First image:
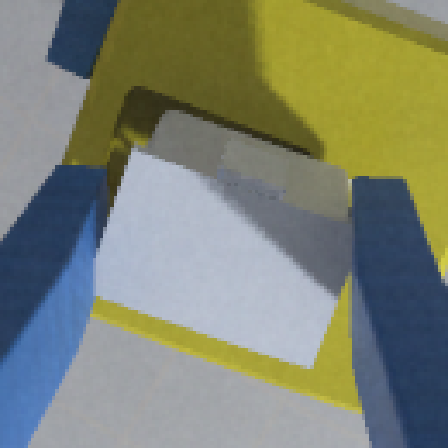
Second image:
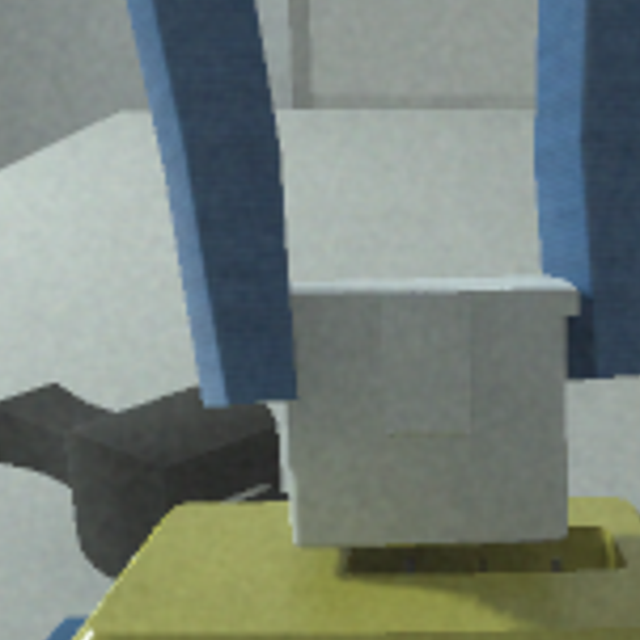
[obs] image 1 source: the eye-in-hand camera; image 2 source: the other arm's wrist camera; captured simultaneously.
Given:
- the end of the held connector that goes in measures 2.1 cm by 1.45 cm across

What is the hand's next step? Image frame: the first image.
Shift the held connector 4.4 mm left. Then guide it straight in.

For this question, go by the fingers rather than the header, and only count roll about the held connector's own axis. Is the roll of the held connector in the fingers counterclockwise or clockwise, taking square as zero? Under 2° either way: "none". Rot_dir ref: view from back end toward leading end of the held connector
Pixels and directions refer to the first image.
Clockwise
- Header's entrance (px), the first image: (200, 180)
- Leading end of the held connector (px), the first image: (237, 199)
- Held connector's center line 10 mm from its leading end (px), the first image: (230, 230)
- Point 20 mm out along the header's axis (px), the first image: (178, 240)
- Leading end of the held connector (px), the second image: (428, 525)
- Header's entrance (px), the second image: (484, 549)
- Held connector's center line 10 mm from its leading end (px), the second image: (425, 402)
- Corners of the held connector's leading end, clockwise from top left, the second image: (302, 510), (551, 502), (570, 542), (291, 550)
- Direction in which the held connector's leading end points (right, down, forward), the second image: [0.02, 0.99, 0.13]
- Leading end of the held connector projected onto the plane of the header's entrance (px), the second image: (429, 550)
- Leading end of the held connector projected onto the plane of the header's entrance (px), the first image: (238, 194)
